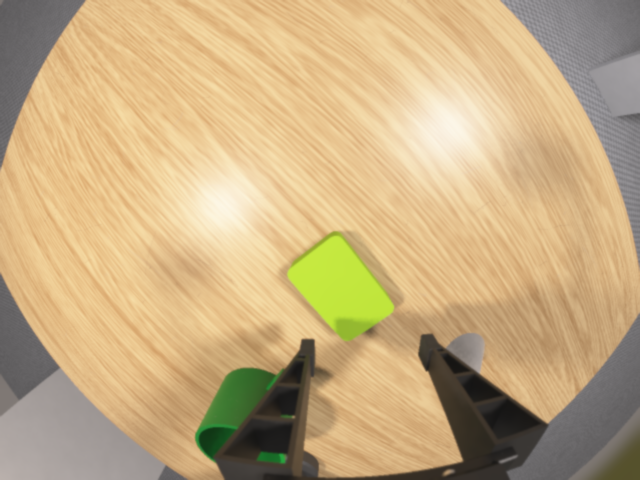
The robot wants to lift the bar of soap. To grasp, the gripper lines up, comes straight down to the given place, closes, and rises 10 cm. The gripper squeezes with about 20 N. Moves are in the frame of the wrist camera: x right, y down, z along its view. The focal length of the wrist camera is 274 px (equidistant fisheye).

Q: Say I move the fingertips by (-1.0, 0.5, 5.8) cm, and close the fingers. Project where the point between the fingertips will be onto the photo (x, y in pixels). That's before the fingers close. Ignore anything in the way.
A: (345, 329)

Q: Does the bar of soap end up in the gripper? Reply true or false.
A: false

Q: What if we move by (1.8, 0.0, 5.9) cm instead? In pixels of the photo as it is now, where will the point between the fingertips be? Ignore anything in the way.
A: (377, 322)

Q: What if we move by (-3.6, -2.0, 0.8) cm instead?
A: (313, 317)

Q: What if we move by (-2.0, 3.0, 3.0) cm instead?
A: (334, 369)

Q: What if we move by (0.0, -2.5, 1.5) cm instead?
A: (366, 308)
